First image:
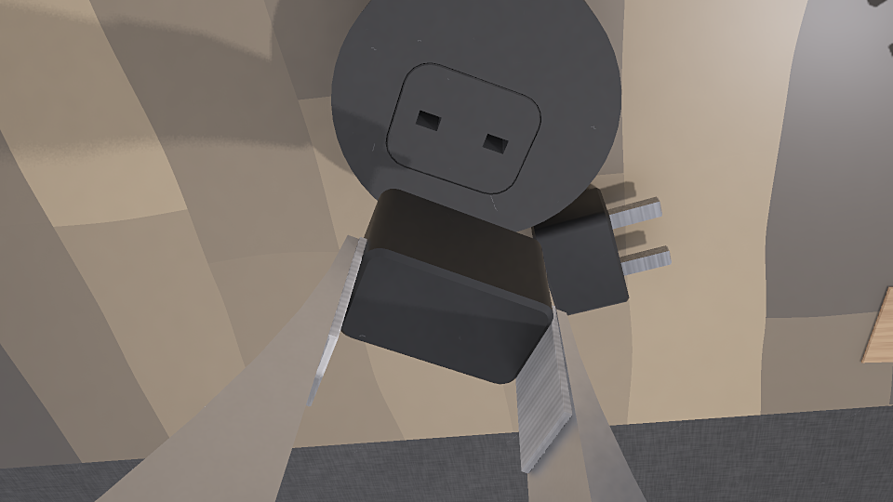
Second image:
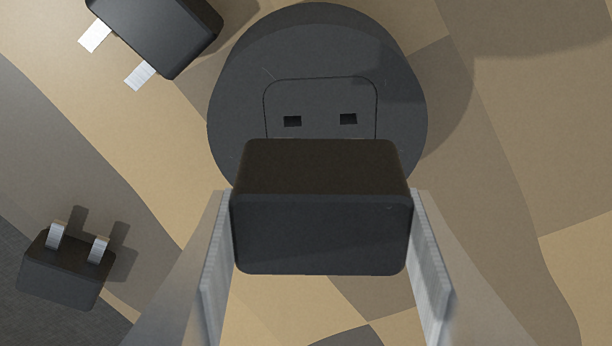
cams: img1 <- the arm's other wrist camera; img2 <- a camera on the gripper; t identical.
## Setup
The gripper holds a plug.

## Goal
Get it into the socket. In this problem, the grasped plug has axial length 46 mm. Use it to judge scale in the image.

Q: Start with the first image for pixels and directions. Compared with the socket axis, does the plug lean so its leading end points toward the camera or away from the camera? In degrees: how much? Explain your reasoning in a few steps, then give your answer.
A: If it were straight, the plug would be seen about 29° from end-on
It's seen about 30° from end-on
Its rear end leans 30 - 29 = 1° away from the camera, so its leading end points toward the camera
So: 1° toward
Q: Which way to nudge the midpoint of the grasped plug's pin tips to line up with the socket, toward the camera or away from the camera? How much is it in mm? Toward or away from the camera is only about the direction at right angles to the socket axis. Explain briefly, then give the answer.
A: The first image: leading end at [450, 214], socket at [462, 132]
The second image: leading end at [318, 142], socket at [320, 120]
Let g be the gap along the axis, d the offset away from the first image's camera, and s the offset to the right in the first image
s ≈ -1.4 mm
In the first image it looks 21.9 mm out along the axis: 0.37 g + 0.93 d + 0.01 s = 21.9
In the second image it looks 6.9 mm out along the axis: 0.45 g - 0.87 d + 0.22 s = 6.9
Solving: g = 34.8 mm, d = 9.7 mm
So: 9.7 mm toward
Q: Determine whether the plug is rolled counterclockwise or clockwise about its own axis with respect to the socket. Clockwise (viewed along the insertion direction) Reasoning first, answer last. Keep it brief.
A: Across its leading end, its midline runs from [401, 196] to [498, 231]
Matched to the socket, that would run from [400, 198] to [499, 230]
So it's rolled about 3° clockwise
So: clockwise
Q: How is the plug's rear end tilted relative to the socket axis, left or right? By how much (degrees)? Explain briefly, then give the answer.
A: Leading end at [450, 214]
30 mm back along its center line: [447, 279]
If it were straight, that would be at [445, 278]
The difference has a component of 1.8 px right
At about 4.36 px/mm, that's 1.8 / 4.36 = 0.4 mm
Its rear end leans asin(0.4 / 30) = 1° that way, so its leading end points left
So: 1° right
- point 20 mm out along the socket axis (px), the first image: [460, 159]
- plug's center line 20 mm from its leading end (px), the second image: [319, 177]
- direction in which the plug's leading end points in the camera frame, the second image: [0.01, -0.54, 0.84]
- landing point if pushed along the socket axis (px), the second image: [316, 97]
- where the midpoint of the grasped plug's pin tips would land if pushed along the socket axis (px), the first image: [455, 160]
